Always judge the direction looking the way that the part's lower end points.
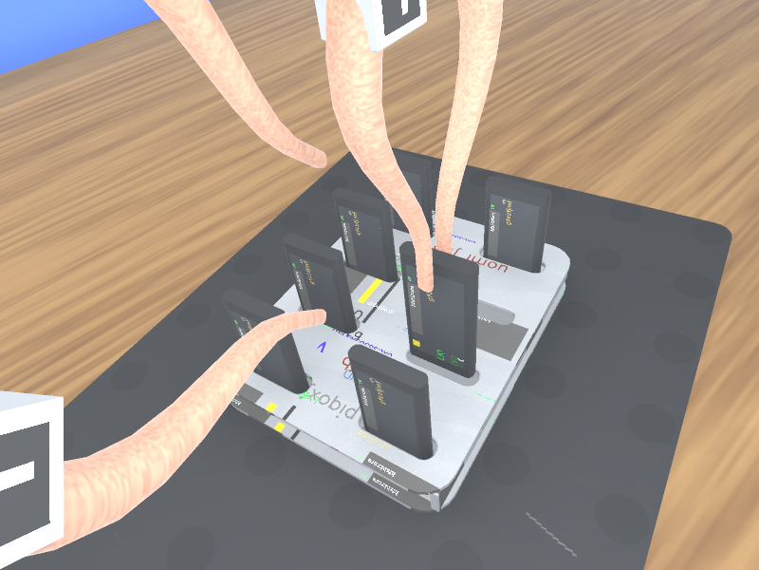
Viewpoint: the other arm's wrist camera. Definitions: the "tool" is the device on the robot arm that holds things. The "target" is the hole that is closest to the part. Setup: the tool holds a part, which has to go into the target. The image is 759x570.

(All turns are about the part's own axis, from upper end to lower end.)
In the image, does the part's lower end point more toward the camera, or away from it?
Away

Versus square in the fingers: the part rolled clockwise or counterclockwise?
Counterclockwise
